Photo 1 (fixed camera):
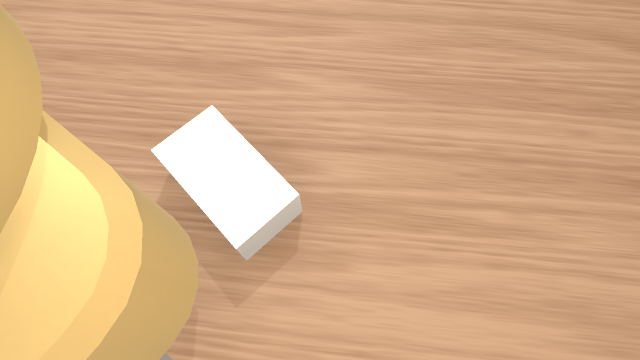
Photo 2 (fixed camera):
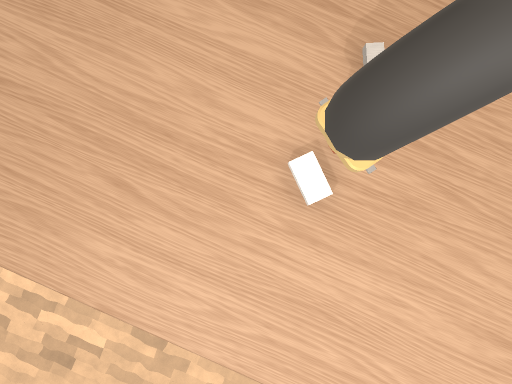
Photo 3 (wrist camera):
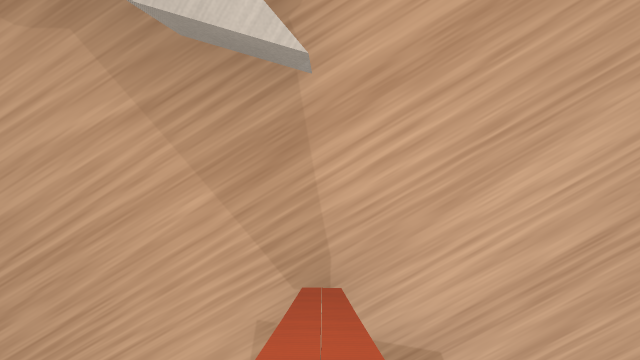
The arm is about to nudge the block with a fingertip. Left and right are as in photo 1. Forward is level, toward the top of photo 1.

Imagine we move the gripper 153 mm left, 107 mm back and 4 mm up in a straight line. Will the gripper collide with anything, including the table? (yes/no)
no
